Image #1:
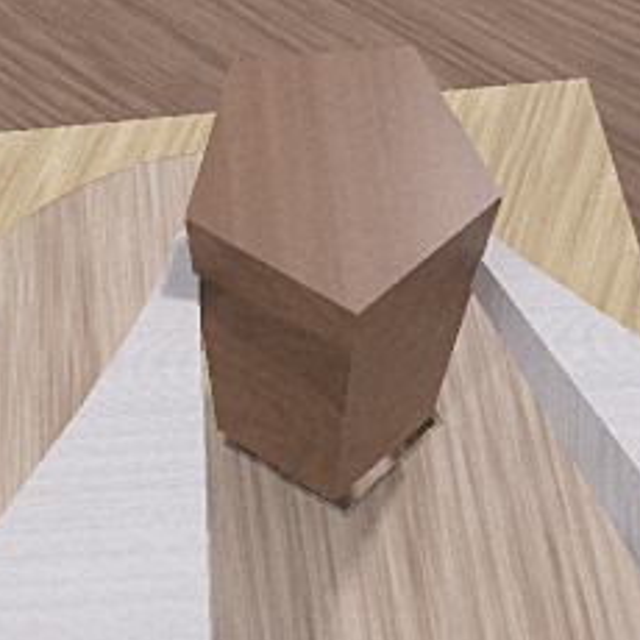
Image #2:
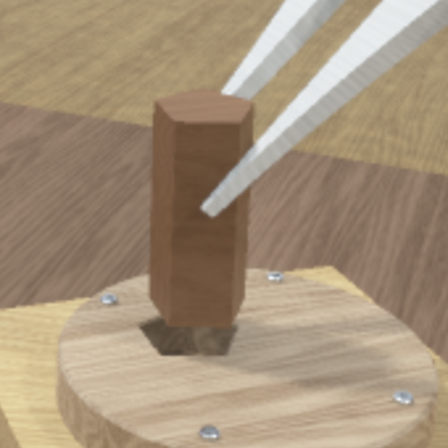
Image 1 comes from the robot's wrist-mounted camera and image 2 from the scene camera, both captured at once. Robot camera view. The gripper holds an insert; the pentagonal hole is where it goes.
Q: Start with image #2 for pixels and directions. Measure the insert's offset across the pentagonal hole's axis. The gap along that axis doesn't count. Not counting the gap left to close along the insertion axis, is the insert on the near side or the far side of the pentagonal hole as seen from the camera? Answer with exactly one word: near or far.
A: near
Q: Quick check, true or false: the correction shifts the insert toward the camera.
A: False
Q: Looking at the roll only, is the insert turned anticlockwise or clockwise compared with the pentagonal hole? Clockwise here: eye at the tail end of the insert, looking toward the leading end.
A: Clockwise
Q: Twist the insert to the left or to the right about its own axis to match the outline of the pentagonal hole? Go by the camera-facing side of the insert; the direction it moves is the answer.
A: Right
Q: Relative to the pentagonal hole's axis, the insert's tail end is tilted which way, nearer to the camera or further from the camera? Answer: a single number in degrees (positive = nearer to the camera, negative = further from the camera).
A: +3
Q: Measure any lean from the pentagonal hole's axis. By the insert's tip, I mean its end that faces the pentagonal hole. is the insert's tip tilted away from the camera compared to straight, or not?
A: yes
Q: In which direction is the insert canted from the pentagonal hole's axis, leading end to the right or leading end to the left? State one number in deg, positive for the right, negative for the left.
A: +1
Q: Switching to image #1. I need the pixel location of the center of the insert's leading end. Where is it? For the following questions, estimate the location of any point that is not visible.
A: (320, 388)
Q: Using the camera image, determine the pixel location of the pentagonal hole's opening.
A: (328, 398)
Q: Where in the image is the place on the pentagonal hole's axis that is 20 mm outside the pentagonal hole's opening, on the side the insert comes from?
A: (338, 355)
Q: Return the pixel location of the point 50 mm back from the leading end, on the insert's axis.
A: (331, 233)
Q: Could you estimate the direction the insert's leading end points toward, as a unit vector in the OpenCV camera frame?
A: [0.07, 0.56, 0.83]
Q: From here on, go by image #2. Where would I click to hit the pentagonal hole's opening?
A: (189, 332)
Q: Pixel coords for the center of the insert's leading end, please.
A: (197, 305)
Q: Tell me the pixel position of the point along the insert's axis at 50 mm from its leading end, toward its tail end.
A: (203, 155)
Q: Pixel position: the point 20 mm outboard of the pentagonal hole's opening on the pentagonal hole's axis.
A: (192, 273)
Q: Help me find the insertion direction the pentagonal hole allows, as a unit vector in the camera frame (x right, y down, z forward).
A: [-0.05, 0.98, 0.21]
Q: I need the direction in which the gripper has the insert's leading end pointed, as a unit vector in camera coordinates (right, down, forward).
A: [-0.02, 0.97, 0.26]
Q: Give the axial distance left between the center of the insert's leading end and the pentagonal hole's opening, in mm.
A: 10 mm
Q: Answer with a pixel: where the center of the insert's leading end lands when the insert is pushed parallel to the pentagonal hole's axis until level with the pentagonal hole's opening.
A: (195, 335)
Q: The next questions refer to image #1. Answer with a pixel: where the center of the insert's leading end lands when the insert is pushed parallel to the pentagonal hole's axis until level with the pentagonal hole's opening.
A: (316, 408)
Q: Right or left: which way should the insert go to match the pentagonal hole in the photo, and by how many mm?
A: Right, 1 mm
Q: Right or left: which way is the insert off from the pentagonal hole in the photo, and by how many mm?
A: Left, 1 mm
